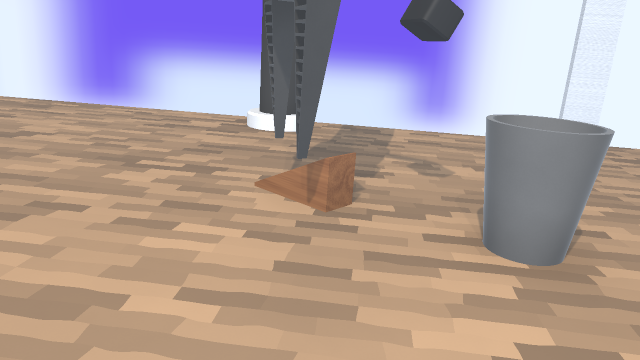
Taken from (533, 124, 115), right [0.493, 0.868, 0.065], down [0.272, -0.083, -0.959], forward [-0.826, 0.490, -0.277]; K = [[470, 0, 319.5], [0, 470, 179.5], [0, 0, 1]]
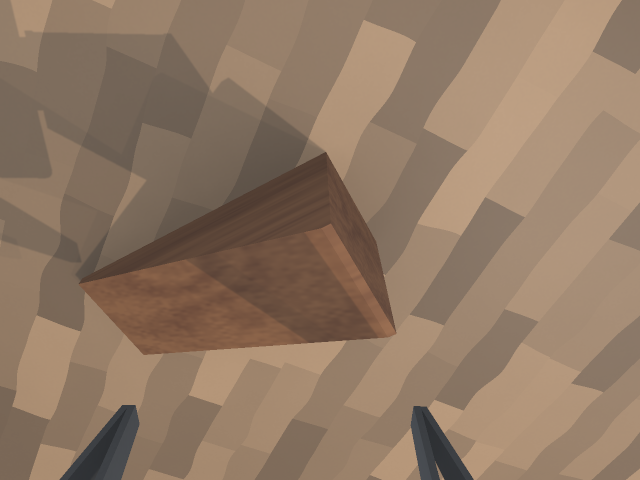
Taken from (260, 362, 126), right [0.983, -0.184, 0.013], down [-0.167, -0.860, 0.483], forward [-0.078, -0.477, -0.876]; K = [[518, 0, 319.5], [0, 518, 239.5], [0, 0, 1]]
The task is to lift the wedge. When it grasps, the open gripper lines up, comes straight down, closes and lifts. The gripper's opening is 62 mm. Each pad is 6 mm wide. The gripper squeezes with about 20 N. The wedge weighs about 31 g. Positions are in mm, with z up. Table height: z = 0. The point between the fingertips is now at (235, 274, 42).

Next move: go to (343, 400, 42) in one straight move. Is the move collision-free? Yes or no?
No
